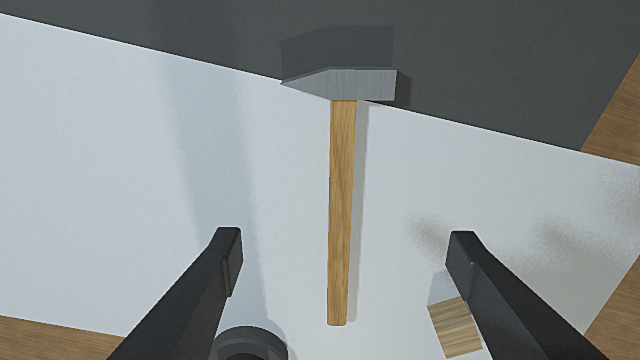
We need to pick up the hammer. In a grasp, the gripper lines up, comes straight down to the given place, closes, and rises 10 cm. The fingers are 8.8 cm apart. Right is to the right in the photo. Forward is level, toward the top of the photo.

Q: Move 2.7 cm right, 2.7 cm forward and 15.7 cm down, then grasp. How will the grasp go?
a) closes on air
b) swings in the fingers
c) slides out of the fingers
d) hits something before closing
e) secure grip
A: e

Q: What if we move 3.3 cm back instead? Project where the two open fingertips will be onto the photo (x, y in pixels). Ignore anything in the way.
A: [248, 304] and [437, 307]

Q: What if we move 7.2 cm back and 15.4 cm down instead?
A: [285, 217] and [382, 218]

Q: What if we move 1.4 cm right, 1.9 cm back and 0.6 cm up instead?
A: [276, 289] and [478, 292]

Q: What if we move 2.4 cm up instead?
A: [228, 282] and [468, 286]

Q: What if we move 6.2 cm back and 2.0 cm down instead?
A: [259, 320] and [420, 322]

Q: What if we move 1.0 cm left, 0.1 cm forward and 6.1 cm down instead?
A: [247, 185] and [397, 187]

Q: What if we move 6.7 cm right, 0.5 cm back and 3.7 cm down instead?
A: [385, 213] and [552, 216]

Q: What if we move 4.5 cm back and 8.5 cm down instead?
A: [273, 230] and [400, 232]
